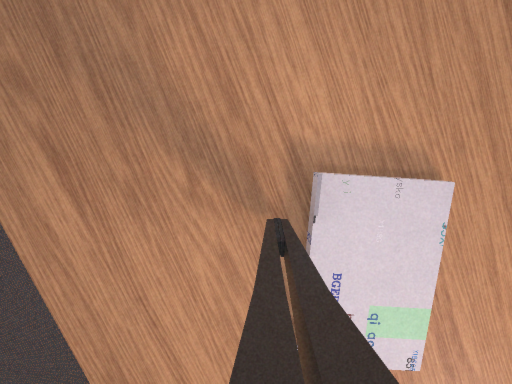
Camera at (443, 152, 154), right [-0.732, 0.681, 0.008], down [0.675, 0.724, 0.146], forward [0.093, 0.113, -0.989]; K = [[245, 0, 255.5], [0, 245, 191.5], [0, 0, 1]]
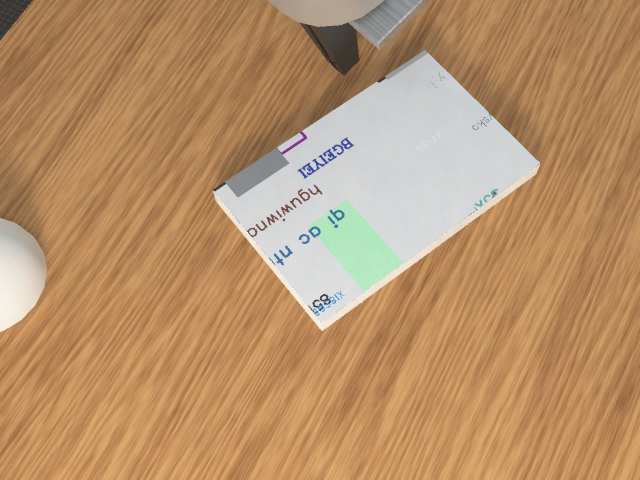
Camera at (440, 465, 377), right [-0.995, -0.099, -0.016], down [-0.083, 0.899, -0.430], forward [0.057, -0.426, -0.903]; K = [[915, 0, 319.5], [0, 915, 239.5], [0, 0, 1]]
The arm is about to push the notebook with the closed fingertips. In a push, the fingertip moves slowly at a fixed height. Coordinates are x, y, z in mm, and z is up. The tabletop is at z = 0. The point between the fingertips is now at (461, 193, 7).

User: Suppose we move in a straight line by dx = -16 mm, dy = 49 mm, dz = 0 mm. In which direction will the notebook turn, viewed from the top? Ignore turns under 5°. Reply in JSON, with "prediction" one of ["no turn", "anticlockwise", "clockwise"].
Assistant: {"prediction": "no turn"}

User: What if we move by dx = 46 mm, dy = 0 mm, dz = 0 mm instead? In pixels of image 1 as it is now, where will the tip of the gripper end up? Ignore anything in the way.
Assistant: (222, 272)

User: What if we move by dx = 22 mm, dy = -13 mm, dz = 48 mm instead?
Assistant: (229, 267)

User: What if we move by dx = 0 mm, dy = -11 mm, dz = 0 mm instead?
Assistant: (265, 212)
